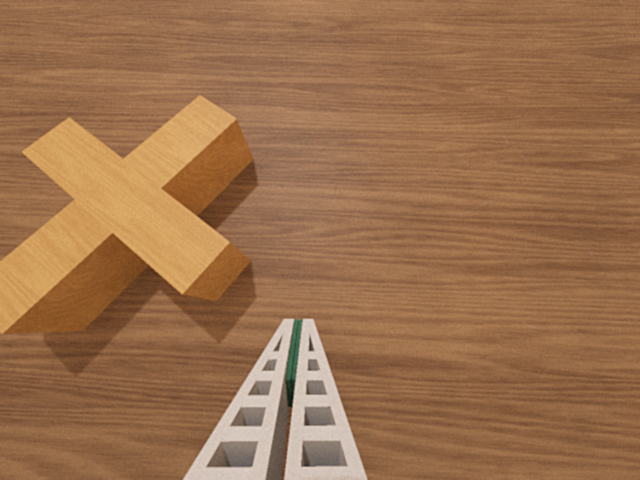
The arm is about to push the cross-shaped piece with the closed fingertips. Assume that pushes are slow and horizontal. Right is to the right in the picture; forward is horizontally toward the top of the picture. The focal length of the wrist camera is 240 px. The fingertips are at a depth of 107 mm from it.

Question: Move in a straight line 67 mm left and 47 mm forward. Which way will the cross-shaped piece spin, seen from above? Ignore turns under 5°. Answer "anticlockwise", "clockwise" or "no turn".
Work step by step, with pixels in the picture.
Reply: The push goes from (299, 331) to (170, 233).
In the picture, it goes mostly left.
The center of mass is at (143, 209). Projected to the push's height, it's at (148, 213).
The push's line passes through the center of mass.
Pushing left, through the center of mass, slides it with almost no turn.
Answer: no turn
